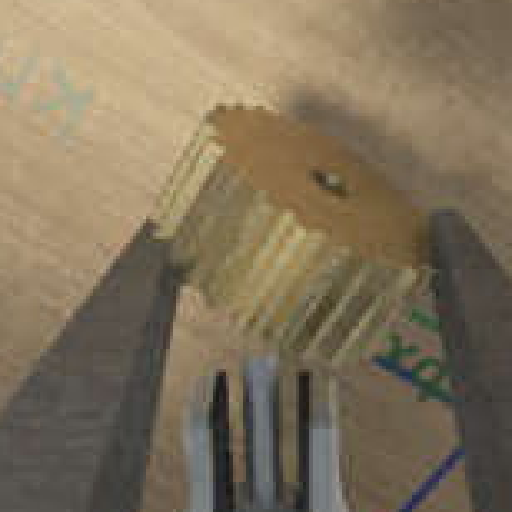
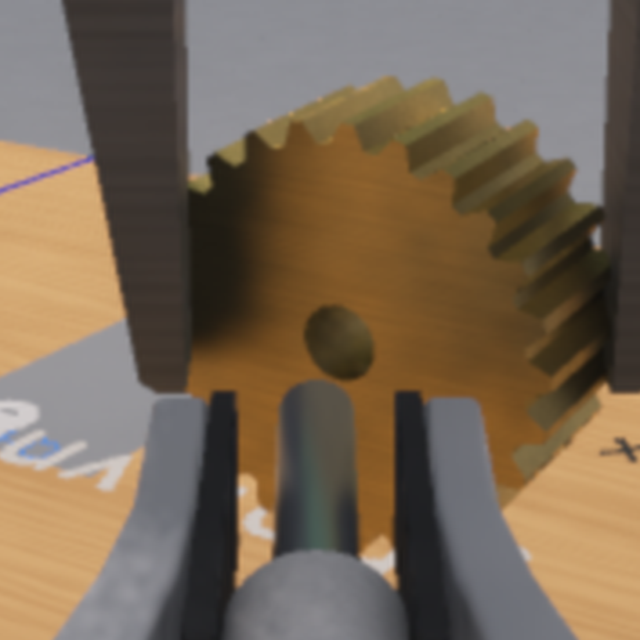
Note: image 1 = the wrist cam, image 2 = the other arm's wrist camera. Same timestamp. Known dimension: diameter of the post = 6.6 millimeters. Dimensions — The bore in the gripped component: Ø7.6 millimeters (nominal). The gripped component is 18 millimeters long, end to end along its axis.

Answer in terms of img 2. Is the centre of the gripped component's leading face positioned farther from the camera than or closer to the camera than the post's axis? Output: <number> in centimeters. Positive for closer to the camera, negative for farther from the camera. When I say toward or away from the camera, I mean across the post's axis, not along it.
0.04
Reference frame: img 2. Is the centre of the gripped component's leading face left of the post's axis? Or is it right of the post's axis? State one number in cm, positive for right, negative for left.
0.21
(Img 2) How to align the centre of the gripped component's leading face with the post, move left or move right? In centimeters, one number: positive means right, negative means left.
-0.21
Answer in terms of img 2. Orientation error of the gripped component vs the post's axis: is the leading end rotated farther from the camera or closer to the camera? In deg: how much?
Closer, 1°
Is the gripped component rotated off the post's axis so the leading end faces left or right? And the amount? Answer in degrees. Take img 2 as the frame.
Left, 30°
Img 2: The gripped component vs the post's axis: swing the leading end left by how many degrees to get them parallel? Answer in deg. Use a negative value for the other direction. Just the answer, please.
-30
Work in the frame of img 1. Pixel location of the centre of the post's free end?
[259, 346]
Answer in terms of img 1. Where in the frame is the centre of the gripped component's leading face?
[271, 273]
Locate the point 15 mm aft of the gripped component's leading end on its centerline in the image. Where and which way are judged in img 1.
[319, 198]
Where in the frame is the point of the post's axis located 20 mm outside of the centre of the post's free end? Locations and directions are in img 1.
[257, 239]
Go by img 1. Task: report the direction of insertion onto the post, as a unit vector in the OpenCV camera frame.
[0.00, 0.90, 0.44]
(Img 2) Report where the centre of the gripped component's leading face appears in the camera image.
[339, 343]
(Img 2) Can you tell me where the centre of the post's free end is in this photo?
[316, 414]
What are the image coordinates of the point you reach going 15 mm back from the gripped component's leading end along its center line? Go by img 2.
[413, 291]
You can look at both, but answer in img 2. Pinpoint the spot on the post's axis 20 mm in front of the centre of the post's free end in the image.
[316, 322]
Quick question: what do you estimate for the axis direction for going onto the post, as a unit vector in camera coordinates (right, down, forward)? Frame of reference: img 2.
[0.00, 0.31, -0.95]
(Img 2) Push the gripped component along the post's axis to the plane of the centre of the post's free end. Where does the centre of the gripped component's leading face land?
[340, 410]
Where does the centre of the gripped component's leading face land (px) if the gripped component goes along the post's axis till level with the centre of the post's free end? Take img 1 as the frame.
[272, 348]
